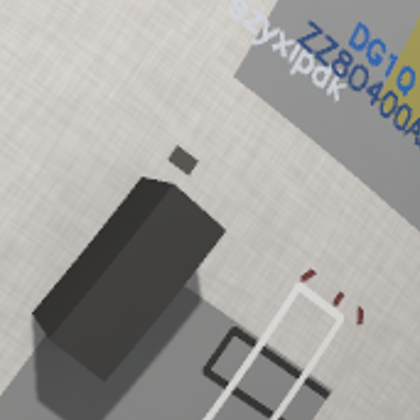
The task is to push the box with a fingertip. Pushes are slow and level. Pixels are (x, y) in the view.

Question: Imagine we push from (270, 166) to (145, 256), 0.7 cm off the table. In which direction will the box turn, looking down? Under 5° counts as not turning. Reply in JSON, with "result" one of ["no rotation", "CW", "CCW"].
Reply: {"result": "no rotation"}
